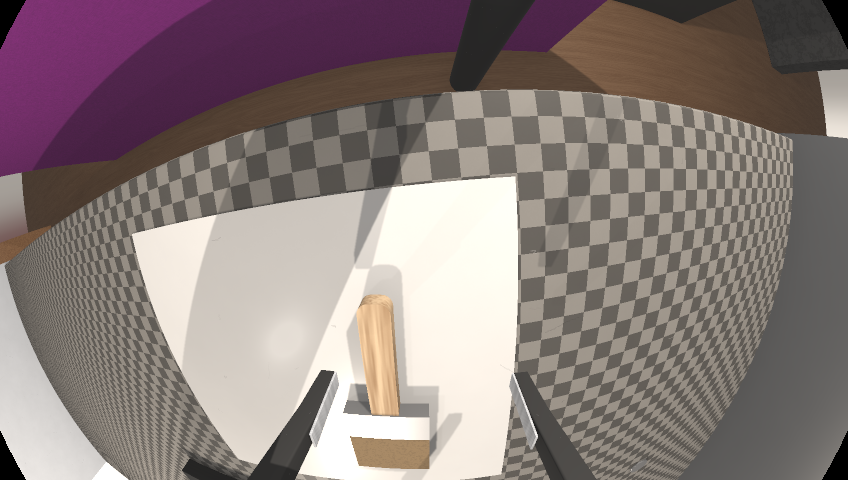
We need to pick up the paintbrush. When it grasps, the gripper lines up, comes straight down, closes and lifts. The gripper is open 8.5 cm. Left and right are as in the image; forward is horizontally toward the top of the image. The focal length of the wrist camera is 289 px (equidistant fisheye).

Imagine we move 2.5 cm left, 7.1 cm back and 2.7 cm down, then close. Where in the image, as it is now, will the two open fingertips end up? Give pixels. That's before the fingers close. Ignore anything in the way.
(330, 422) and (449, 429)

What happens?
It's held firmly, and lifts cleanly.
